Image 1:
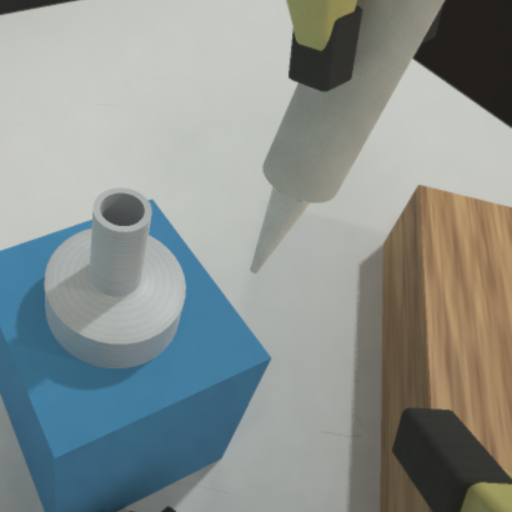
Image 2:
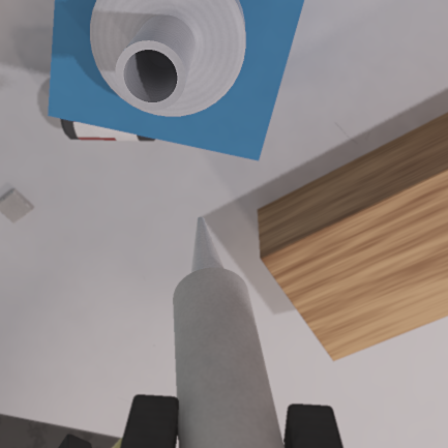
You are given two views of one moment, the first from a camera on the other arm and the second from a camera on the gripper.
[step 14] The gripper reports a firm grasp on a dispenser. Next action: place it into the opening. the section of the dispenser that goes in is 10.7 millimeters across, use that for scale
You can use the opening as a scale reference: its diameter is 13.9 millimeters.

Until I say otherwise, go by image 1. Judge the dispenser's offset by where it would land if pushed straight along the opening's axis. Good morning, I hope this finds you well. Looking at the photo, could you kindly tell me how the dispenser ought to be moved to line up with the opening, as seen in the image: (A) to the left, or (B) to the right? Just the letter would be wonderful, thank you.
A

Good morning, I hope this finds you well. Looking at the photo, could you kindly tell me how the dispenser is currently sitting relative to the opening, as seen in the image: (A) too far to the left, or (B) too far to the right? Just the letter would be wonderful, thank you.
B

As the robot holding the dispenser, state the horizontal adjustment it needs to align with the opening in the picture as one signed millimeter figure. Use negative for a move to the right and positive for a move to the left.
+40.5 mm

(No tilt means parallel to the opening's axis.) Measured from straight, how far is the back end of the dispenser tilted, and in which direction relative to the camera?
6°, away from the camera

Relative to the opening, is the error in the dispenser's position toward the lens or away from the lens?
Toward the lens

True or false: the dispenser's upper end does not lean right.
false
